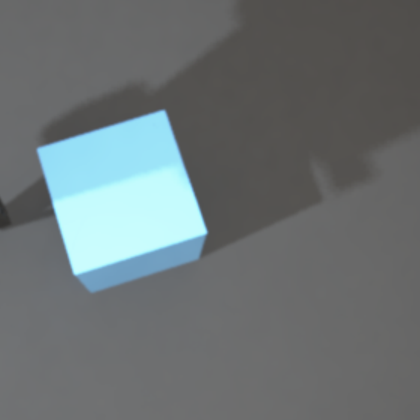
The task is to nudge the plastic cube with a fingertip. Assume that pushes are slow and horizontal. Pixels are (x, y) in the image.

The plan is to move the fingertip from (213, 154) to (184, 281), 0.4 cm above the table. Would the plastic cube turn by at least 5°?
Yes
